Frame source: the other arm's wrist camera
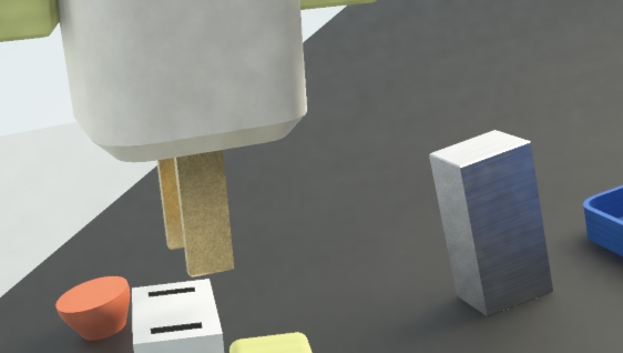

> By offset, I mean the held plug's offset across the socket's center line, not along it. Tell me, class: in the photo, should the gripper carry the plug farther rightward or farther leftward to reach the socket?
It should carry it farther leftward.
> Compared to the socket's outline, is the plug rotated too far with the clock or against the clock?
against
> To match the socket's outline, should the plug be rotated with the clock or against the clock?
with
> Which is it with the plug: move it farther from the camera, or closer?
Move it closer to the camera, 8.2 mm.
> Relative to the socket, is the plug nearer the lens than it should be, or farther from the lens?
Farther
